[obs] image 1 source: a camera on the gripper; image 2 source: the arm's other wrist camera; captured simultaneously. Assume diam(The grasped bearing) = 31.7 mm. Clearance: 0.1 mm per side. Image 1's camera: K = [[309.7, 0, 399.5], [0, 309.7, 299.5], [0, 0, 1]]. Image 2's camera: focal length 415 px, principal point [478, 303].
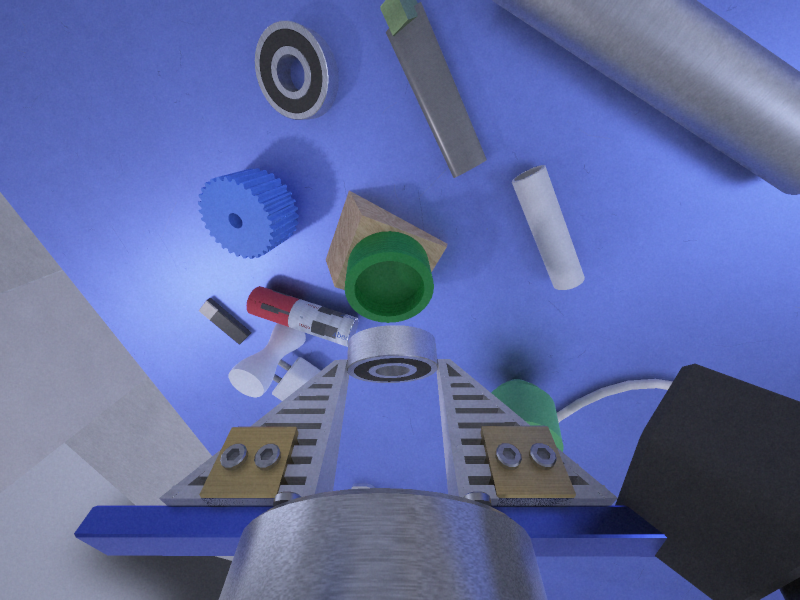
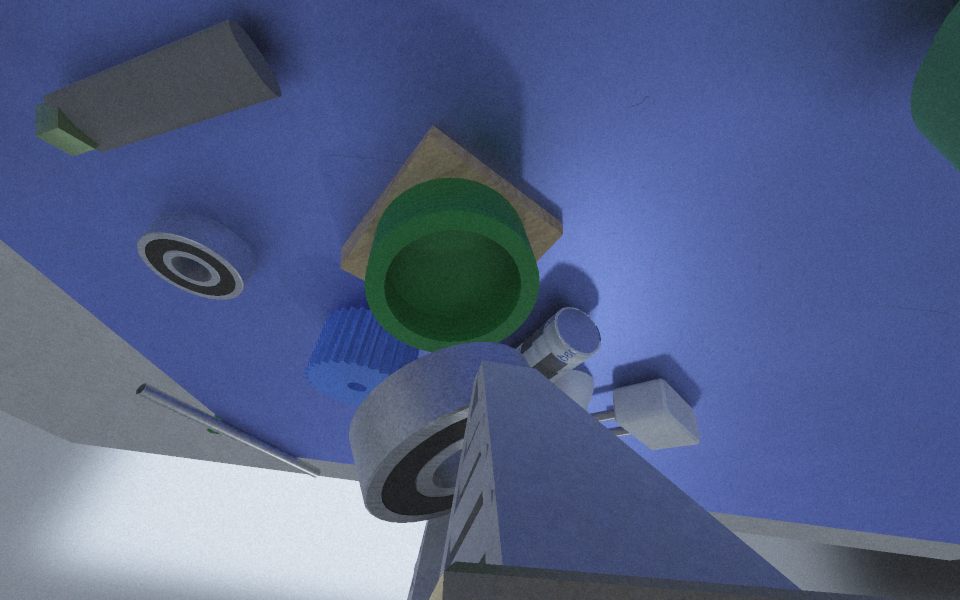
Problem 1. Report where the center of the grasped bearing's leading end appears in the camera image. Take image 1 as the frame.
[392, 343]
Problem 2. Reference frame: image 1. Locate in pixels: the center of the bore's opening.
[389, 290]
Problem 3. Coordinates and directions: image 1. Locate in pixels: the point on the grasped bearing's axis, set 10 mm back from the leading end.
[392, 370]
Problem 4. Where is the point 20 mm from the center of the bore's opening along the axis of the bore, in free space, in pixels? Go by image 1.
[391, 321]
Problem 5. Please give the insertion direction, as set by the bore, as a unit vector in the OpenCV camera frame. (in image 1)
[-0.05, -0.64, 0.77]
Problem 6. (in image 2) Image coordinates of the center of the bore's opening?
[453, 291]
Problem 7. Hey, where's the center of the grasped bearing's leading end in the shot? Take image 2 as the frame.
[446, 410]
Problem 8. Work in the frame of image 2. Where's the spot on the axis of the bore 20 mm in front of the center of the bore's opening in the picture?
[457, 351]
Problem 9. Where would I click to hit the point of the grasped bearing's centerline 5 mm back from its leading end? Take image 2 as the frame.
[457, 436]
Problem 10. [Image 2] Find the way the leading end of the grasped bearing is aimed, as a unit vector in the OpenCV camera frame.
[-0.41, -0.63, 0.66]
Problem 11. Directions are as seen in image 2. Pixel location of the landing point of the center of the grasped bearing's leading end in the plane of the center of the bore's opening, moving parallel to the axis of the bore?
[443, 290]
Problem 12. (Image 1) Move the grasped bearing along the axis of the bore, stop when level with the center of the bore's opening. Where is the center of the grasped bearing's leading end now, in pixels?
[389, 286]
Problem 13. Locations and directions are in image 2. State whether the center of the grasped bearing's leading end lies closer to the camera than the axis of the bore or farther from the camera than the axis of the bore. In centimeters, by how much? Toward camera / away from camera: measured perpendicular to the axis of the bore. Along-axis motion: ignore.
Closer, 0.05 cm
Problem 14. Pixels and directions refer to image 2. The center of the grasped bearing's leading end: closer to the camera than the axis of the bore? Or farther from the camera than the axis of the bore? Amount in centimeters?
Closer, 0.05 cm
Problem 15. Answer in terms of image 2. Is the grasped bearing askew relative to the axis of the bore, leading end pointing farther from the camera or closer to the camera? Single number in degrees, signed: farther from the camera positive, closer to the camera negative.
-5.6
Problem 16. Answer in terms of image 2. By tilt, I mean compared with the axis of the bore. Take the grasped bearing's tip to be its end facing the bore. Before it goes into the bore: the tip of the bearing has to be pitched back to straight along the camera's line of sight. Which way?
Away from the lens
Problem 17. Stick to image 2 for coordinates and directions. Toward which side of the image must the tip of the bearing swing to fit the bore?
Right
